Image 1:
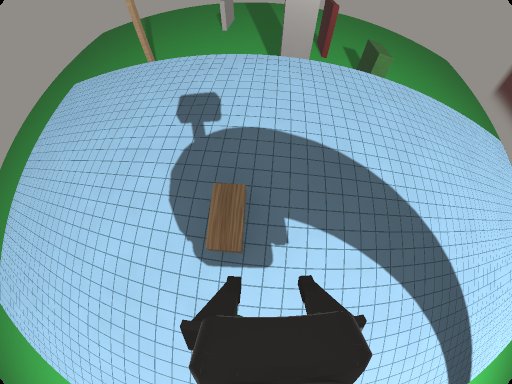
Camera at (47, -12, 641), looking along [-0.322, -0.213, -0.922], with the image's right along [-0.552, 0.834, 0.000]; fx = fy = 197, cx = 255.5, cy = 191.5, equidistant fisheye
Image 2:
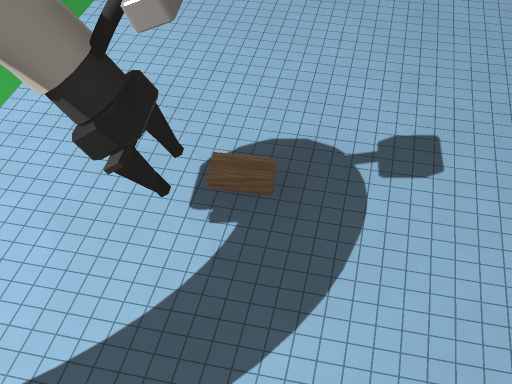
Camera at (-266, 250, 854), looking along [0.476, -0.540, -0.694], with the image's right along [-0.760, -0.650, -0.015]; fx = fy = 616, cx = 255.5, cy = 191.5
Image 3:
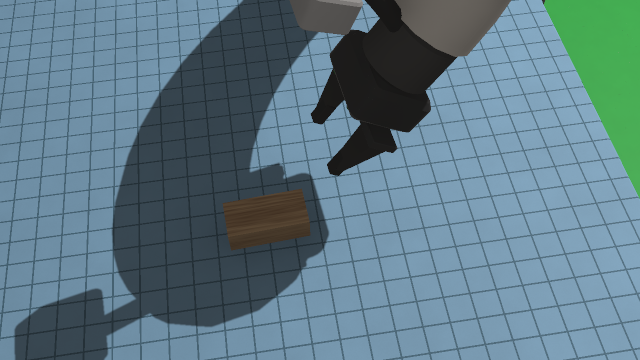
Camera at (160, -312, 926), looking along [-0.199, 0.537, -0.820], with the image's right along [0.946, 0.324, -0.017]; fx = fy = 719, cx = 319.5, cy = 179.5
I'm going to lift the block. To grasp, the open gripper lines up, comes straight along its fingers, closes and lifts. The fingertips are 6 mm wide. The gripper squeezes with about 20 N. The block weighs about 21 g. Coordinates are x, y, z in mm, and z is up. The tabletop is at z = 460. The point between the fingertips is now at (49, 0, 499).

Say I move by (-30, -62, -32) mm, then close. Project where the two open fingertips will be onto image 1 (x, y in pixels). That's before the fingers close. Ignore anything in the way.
(208, 213) and (250, 214)

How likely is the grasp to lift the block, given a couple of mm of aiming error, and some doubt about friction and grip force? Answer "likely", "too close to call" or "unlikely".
likely
